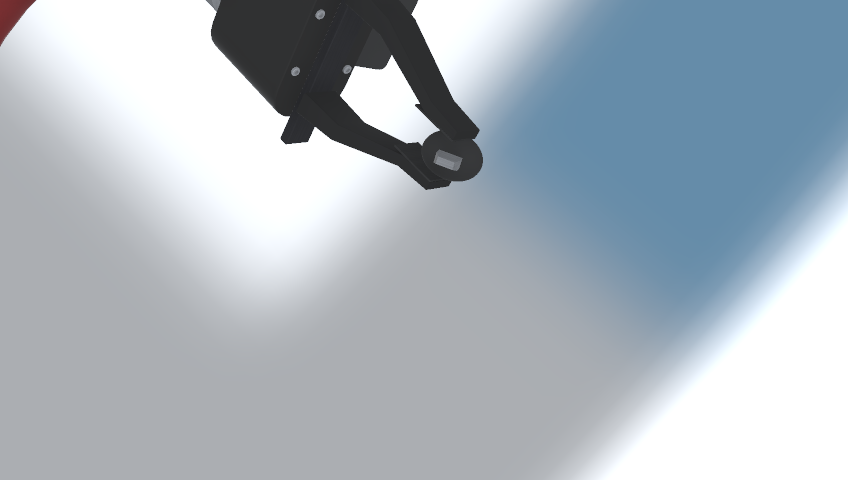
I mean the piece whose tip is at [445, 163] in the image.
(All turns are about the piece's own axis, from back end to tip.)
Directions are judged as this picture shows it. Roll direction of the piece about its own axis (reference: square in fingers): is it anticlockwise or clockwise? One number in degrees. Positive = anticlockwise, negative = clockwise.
11

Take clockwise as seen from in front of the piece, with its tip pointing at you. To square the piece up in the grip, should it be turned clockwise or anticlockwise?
Clockwise
